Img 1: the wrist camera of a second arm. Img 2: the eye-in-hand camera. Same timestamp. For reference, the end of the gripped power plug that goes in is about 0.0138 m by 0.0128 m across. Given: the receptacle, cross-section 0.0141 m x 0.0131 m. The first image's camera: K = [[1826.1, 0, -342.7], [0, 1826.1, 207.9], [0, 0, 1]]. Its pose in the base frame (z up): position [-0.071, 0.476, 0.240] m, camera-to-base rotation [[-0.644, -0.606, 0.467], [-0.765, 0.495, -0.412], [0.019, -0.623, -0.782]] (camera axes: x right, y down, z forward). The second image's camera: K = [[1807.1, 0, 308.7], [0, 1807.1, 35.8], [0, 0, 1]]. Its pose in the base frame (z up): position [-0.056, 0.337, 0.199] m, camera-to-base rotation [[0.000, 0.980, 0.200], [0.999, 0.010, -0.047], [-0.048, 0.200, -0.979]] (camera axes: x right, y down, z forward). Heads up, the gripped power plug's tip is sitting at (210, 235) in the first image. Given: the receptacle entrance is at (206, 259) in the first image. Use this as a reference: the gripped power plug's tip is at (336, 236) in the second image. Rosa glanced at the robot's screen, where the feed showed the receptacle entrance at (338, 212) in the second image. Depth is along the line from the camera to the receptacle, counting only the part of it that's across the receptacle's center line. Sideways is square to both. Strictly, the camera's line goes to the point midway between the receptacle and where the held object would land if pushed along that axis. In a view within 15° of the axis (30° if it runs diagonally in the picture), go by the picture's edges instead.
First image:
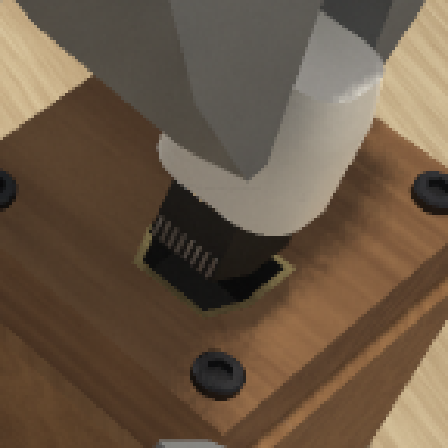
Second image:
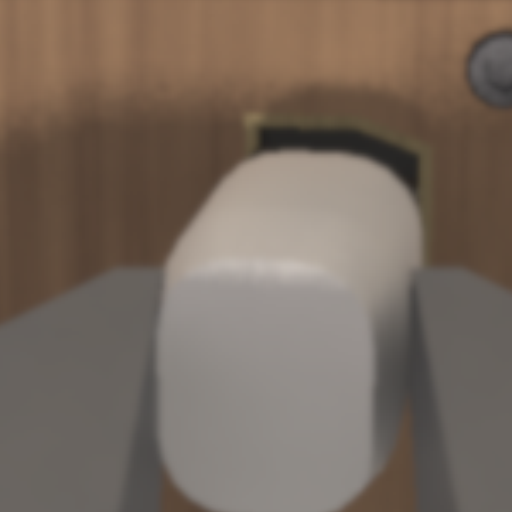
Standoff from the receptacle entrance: 4.2 mm
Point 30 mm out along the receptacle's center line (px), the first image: (274, 98)
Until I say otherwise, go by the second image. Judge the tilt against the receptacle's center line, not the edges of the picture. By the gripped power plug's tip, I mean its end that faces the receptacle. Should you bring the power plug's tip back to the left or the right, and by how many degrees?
The left, 6°
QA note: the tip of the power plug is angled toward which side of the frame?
Right
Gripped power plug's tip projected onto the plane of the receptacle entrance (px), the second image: (337, 220)
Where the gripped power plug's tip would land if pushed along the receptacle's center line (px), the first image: (202, 256)
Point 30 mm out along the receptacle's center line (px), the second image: (323, 349)
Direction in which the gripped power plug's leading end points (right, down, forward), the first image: [-0.10, 0.67, 0.74]
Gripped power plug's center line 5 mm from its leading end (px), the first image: (224, 208)
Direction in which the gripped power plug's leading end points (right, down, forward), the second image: [0.15, -0.19, 0.97]
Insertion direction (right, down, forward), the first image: [-0.02, 0.62, 0.78]
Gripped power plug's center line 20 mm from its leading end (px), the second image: (295, 325)
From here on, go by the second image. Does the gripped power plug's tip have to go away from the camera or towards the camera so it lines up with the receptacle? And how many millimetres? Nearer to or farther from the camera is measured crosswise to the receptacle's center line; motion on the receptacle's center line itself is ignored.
Towards, 0.7 mm
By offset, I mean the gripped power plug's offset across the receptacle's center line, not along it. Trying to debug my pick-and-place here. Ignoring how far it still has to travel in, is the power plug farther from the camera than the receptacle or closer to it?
Farther
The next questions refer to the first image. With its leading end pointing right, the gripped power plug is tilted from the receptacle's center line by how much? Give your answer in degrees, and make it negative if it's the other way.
-2
